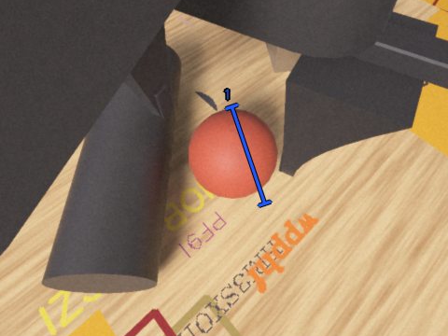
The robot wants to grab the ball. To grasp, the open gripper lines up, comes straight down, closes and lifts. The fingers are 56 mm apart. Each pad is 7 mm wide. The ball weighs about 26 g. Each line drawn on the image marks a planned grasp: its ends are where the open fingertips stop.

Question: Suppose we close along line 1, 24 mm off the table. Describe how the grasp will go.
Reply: It's held firmly, and lifts cleanly.
